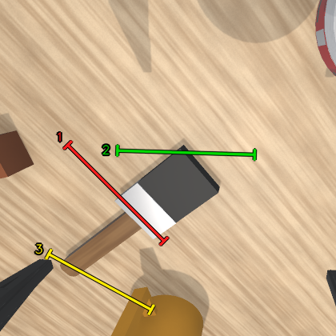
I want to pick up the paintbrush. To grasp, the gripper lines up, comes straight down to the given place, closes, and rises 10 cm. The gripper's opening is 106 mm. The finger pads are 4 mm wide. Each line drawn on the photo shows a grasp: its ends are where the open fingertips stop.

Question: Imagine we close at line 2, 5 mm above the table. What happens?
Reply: A finger catches its edge, and pushes it aside.
